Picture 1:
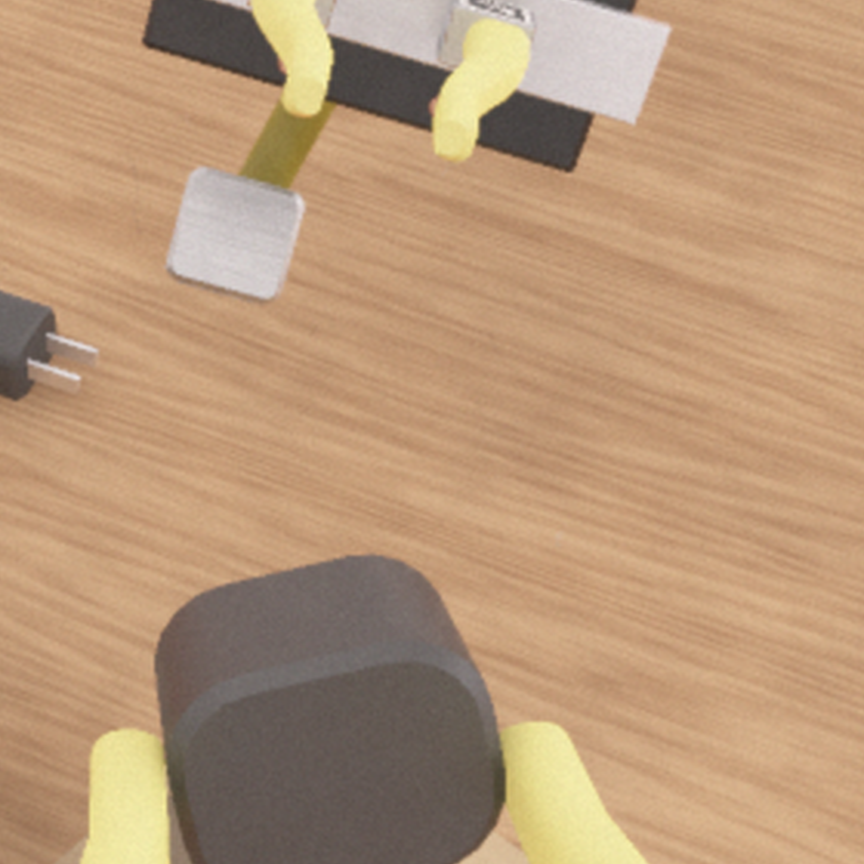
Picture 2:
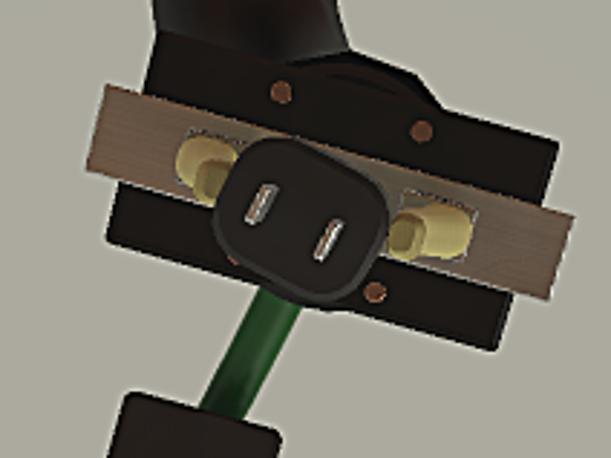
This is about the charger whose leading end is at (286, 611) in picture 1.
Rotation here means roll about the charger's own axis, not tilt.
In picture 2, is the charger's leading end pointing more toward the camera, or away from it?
toward

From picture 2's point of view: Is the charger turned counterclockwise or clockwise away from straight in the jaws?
clockwise

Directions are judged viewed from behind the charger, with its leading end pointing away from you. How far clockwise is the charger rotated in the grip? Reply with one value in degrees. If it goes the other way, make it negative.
-12

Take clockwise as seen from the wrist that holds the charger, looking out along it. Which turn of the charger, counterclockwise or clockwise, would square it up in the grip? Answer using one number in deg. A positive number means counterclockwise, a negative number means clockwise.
-12

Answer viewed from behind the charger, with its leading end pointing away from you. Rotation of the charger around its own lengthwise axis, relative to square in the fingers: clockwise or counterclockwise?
counterclockwise
